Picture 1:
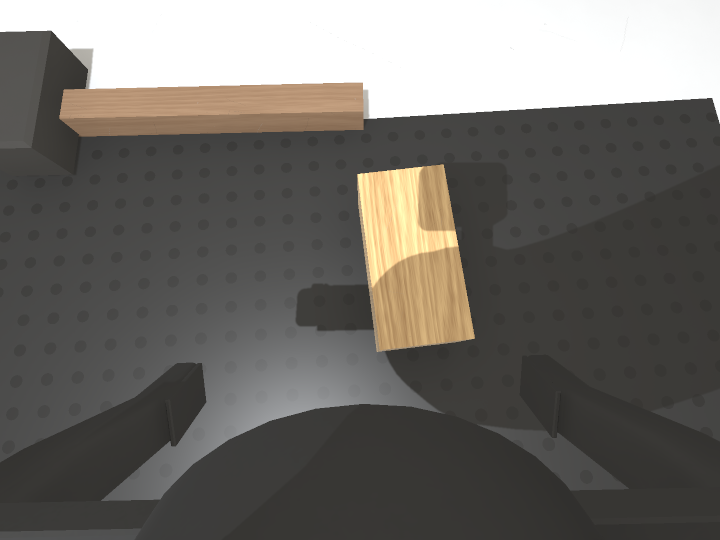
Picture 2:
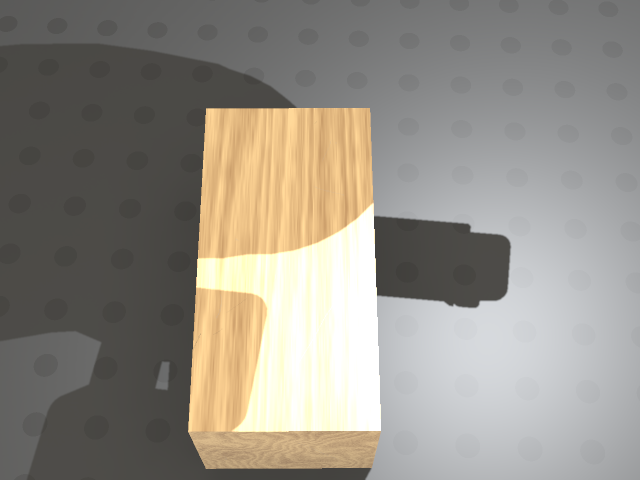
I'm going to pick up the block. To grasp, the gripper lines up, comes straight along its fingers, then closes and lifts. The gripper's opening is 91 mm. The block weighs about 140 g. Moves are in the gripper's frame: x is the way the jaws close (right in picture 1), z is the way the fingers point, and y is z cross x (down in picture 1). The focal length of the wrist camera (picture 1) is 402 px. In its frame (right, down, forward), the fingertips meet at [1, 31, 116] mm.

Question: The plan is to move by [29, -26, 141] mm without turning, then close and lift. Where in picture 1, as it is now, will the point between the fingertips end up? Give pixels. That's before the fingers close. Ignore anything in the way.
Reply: [406, 229]

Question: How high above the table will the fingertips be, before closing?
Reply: 22 mm

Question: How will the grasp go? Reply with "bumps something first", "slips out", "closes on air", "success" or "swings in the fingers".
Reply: success

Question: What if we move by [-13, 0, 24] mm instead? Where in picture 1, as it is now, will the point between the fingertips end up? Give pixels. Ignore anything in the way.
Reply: [324, 347]

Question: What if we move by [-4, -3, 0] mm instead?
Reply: [348, 368]

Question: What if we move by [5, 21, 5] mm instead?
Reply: [378, 433]

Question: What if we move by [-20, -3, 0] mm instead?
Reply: [292, 369]

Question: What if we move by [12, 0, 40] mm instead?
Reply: [392, 328]

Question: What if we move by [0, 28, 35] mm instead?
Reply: [363, 402]

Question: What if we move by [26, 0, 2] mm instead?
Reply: [452, 373]

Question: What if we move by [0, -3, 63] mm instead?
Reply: [360, 305]
